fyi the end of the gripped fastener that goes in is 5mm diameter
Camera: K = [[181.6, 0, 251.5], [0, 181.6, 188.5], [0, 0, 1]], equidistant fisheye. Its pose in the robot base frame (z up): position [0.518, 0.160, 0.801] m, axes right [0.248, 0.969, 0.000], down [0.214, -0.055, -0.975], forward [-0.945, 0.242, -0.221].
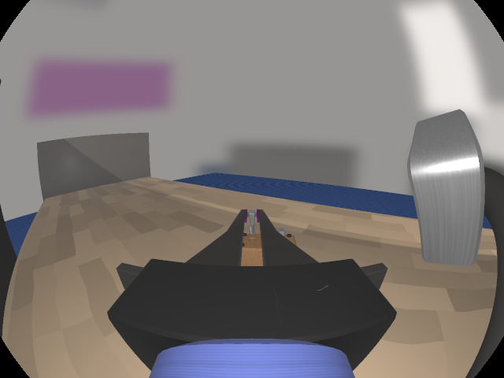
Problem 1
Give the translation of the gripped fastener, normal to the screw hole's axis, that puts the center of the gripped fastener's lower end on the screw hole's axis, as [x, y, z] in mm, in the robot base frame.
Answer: [7.4, -1.9, 0.0]
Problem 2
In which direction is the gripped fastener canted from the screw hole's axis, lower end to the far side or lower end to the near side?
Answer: far side
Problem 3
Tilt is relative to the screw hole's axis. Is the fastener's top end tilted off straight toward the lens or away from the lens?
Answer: Toward the lens, 11 degrees.
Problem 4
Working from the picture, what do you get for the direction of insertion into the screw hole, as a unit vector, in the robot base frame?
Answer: [0.00, 0.00, -1.00]
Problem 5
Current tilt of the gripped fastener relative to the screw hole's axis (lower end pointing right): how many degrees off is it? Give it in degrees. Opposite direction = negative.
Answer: 0
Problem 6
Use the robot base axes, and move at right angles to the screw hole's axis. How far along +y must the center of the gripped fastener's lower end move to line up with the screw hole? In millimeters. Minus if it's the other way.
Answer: -1.9
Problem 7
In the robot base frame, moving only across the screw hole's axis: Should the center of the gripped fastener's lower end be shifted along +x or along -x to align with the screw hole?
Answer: +x
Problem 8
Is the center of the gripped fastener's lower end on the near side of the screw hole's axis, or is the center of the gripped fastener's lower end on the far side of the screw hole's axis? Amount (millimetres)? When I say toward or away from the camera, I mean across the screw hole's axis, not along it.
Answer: far side, 7.7 mm
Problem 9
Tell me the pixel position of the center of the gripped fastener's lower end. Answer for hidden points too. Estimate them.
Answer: (252, 233)
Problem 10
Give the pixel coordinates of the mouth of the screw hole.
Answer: (252, 239)
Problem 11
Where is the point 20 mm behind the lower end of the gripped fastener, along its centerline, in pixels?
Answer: (252, 216)
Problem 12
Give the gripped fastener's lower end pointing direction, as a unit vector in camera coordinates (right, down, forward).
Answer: [0.00, 0.92, 0.40]
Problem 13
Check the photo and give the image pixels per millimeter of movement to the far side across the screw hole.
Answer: 0.5
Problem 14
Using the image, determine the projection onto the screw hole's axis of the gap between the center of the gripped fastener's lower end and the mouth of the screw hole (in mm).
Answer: 2.2 mm
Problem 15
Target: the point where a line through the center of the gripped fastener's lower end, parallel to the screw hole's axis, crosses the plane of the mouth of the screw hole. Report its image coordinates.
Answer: (252, 235)
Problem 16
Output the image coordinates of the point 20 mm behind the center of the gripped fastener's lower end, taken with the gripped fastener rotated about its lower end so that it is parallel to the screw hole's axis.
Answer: (252, 214)
